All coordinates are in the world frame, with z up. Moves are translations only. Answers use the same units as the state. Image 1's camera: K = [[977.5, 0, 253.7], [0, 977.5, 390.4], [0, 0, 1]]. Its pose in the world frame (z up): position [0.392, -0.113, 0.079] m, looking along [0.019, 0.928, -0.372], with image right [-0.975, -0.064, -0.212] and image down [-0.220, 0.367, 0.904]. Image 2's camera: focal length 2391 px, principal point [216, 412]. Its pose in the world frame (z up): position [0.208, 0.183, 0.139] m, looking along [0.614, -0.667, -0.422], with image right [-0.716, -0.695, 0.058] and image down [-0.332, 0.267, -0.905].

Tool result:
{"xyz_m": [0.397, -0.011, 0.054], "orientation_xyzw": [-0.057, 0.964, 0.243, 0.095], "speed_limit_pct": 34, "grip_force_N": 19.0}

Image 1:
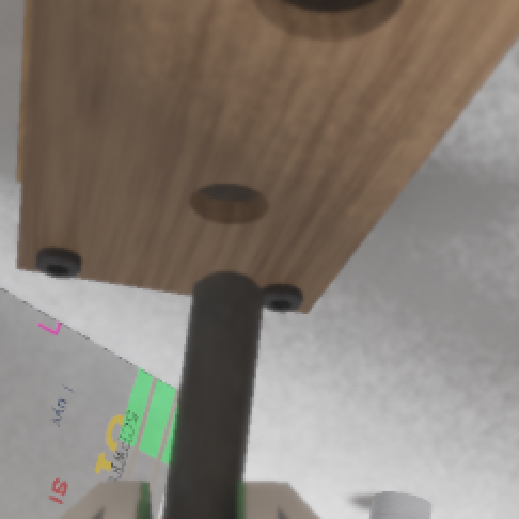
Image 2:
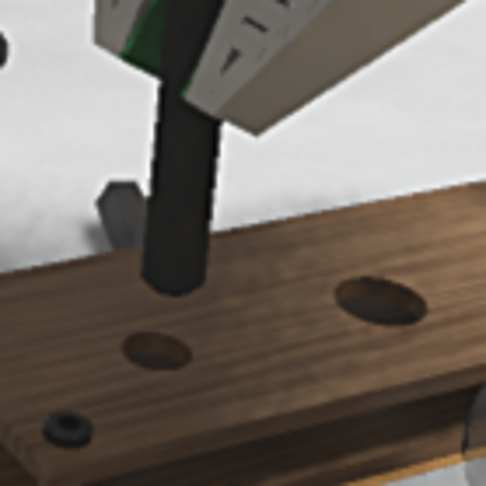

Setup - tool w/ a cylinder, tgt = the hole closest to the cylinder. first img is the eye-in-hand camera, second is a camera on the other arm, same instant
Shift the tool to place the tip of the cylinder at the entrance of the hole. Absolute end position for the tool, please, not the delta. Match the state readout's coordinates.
[0.399, -0.011, 0.044]
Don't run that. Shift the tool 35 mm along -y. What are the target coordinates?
[0.397, -0.046, 0.054]
